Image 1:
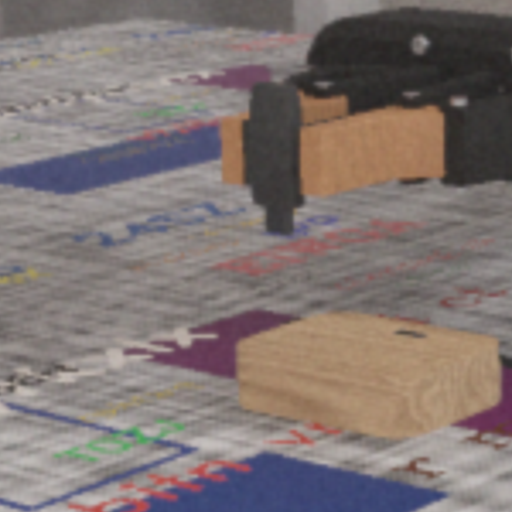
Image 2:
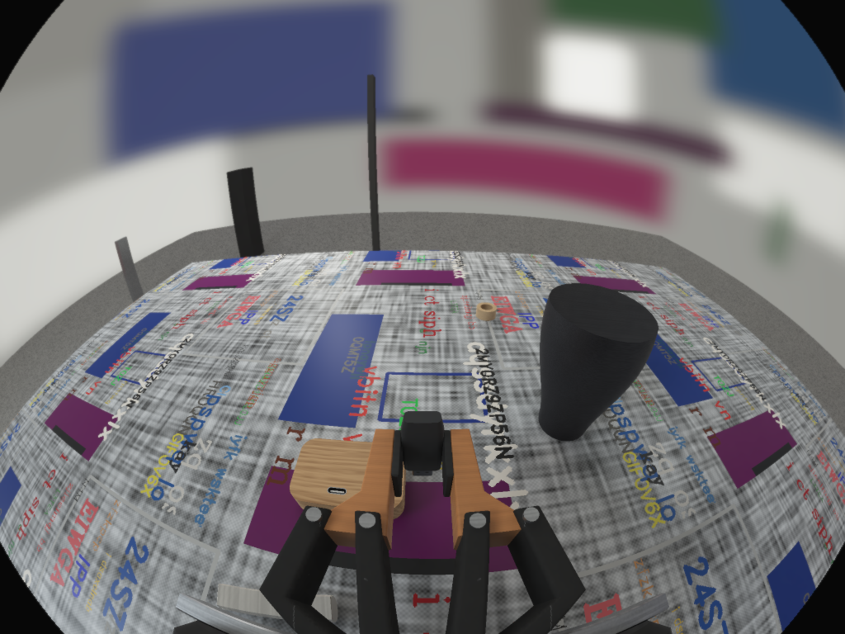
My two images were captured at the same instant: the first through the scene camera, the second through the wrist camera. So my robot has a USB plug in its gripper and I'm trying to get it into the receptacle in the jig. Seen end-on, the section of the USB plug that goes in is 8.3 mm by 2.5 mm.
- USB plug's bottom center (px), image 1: [279, 233]
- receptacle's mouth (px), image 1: [410, 333]
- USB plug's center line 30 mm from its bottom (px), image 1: [275, 112]
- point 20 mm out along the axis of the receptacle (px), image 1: [408, 251]
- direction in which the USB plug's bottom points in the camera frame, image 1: [0.00, 0.99, 0.14]
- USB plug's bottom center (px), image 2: [422, 473]
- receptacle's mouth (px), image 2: [336, 490]
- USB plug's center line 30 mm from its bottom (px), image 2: [422, 429]
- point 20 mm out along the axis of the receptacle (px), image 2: [326, 469]
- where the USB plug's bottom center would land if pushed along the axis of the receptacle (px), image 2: [422, 494]
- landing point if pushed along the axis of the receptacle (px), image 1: [282, 312]
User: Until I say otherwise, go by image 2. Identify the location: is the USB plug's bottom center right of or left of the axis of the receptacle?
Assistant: right
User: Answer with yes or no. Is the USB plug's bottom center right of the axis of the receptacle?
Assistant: yes
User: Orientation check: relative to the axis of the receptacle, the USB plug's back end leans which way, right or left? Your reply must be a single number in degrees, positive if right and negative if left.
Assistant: 0
